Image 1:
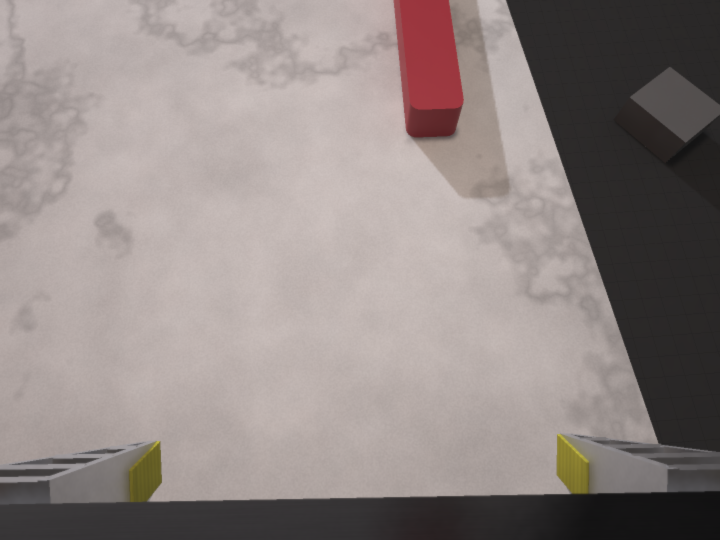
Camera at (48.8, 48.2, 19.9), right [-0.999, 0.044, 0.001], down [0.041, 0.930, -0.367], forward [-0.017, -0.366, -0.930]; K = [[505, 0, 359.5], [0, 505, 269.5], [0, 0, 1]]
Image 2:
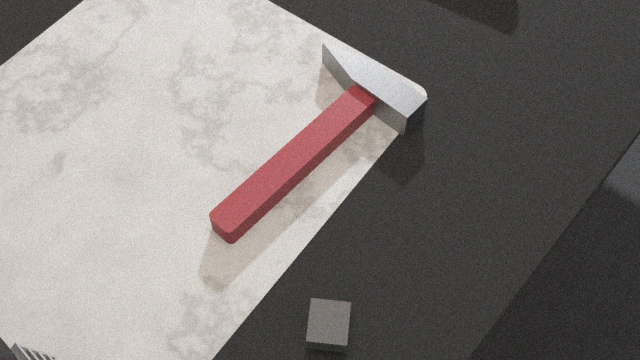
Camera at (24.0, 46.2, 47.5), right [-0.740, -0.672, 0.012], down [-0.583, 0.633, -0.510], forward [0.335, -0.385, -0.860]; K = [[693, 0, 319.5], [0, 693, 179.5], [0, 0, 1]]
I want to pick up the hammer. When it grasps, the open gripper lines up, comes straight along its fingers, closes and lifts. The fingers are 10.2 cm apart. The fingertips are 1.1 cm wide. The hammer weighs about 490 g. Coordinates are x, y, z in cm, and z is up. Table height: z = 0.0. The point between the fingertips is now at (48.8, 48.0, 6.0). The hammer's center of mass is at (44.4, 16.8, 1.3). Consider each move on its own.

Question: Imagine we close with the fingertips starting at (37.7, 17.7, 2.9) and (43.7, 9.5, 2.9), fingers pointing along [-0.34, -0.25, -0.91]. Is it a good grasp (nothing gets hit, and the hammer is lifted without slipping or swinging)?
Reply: No.

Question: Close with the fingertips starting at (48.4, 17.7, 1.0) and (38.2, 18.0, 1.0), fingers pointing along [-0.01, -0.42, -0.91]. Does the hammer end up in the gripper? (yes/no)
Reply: yes

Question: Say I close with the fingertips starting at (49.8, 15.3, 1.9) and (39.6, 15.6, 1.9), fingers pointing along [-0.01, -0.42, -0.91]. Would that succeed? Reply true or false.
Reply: false

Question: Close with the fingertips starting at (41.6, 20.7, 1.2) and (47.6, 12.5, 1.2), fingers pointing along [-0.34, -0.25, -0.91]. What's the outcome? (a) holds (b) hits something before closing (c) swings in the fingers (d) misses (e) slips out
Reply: e

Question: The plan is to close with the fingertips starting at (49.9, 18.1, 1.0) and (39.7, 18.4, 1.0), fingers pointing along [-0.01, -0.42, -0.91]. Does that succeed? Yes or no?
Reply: Yes

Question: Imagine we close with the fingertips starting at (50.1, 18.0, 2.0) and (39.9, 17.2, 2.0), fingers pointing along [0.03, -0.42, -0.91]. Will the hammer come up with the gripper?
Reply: Yes.

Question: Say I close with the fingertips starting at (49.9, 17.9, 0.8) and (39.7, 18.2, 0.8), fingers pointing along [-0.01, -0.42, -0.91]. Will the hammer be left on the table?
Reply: No.

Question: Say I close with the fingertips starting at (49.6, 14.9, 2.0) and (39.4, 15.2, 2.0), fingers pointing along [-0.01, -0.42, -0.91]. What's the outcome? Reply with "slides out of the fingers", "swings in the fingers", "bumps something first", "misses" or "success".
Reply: bumps something first

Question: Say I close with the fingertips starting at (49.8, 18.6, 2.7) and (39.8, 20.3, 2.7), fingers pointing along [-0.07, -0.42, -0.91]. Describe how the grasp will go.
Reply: The fingers miss it, and close on air.
